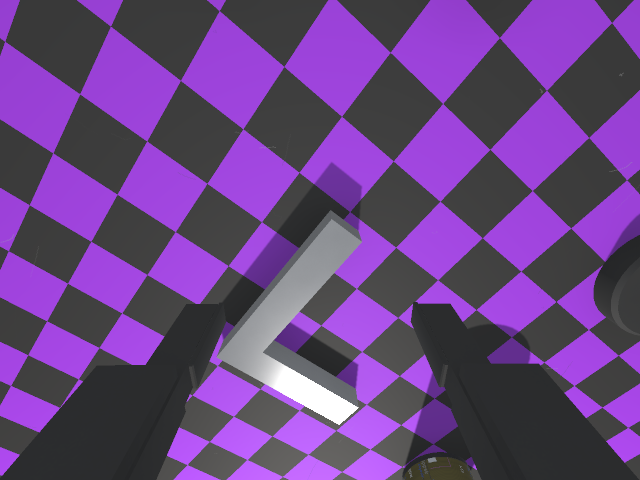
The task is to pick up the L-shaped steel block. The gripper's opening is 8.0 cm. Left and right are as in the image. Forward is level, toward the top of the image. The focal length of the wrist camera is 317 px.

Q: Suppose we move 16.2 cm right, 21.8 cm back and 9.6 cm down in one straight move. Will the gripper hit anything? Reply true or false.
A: false
